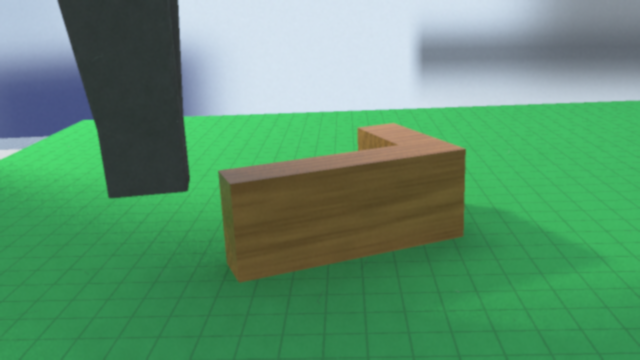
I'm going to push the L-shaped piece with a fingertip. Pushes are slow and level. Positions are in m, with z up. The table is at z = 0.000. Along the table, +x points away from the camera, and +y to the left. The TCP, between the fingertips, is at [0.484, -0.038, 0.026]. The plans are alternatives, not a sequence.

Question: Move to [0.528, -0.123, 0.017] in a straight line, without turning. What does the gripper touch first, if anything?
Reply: The L-shaped piece

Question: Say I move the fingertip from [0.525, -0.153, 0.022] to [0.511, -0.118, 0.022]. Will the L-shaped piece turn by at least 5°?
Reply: No.

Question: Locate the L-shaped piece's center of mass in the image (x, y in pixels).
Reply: [363, 194]

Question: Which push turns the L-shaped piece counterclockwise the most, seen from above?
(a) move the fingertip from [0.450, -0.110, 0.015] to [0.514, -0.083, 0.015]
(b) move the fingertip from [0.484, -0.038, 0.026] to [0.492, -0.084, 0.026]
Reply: (b)

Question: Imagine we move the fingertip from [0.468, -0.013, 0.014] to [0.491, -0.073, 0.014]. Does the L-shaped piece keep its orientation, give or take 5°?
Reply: Yes.

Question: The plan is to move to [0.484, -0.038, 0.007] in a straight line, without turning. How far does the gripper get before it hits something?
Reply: All the way

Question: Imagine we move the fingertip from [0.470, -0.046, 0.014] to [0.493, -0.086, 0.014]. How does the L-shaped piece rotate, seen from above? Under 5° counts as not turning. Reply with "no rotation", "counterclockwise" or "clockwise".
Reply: no rotation

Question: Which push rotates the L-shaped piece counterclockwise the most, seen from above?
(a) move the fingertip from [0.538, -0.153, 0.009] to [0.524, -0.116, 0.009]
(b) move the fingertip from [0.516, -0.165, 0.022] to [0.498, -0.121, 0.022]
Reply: (a)

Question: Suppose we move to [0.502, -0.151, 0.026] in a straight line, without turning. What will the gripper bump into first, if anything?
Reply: The L-shaped piece

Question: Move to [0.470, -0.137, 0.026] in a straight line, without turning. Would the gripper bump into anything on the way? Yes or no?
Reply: Yes
